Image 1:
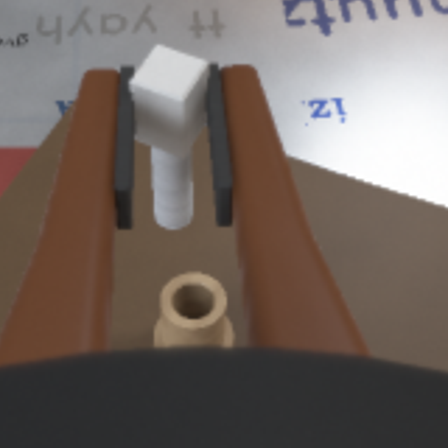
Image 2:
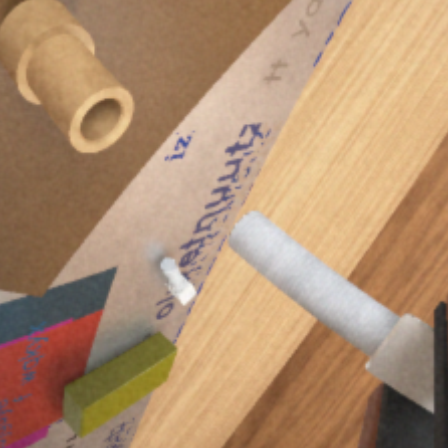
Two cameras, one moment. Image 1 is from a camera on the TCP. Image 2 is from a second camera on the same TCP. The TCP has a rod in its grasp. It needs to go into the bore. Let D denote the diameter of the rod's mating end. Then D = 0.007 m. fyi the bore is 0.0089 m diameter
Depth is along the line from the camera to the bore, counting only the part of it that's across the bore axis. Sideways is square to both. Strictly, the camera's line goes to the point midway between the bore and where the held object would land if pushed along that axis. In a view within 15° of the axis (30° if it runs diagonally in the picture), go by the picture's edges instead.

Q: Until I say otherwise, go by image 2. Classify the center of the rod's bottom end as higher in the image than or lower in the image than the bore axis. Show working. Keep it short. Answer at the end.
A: Tip at [242, 227], bore at [102, 121]
Gap along the axis ≈ 31.6 mm
Pushed straight in, it lands at [115, 104]
Its miss has a component of 20.8 px toward the top of the picture
Scale that way ≈ 5.61 px/mm
Offset = 20.8 / 5.61 = 3.7 mm
Final answer: Higher
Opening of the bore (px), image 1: [193, 300]
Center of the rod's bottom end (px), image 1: [173, 215]
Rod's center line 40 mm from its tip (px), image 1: [169, 74]
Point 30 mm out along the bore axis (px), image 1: [193, 225]
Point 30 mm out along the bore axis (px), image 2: [219, 240]
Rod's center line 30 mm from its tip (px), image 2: [413, 356]
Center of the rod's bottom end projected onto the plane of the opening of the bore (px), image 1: [176, 295]
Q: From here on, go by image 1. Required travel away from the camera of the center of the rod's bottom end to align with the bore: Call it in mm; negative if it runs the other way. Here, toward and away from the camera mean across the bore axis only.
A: -1.3
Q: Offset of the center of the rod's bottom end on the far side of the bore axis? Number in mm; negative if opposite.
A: +1.3
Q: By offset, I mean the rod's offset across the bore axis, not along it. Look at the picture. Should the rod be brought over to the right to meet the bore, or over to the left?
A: right
